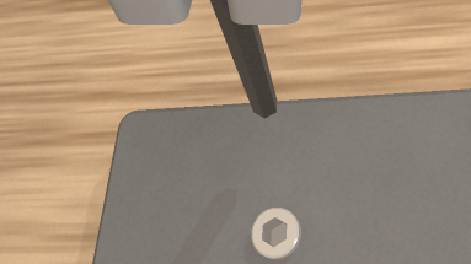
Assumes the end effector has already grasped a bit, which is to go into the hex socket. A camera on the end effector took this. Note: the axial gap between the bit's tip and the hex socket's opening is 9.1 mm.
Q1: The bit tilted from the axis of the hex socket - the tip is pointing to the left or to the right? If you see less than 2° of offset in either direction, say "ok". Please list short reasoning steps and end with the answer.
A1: Tip at (265, 106)
30 mm back along its center line: (244, 42)
If it were straight, that would be at (214, 41)
The difference has a component of 29.4 px to the right
At about 5.81 px/mm, that's 29.4 / 5.81 = 5.1 mm
Its back end leans asin(5.1 / 30) = 10° that way, so its tip points to the left
Answer: left
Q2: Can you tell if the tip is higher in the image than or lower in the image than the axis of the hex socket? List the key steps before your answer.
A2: Tip at (265, 106), hex socket at (274, 231)
Gap along the axis ≈ 9.1 mm
Pushed straight in, it lands at (276, 121)
Its miss has a component of 111.0 px toward the top of the picture
Scale that way ≈ 4.5 px/mm
Offset = 111.0 / 4.5 = 24.7 mm
Answer: higher
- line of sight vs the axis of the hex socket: 18°
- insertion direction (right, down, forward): [0.17, 0.44, 0.88]
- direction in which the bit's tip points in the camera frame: [0.00, 0.43, 0.90]
